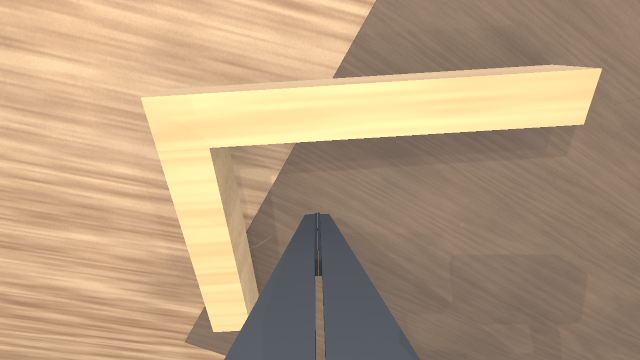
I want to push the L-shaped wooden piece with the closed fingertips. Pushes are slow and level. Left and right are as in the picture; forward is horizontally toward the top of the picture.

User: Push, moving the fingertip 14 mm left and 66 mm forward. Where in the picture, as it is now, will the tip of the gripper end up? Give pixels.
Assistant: (277, 69)

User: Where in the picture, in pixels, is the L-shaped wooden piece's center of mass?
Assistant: (302, 163)

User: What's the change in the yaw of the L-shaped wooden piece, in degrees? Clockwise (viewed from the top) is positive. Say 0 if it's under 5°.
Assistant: 0

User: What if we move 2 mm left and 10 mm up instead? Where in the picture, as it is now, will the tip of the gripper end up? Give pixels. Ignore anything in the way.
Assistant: (312, 233)
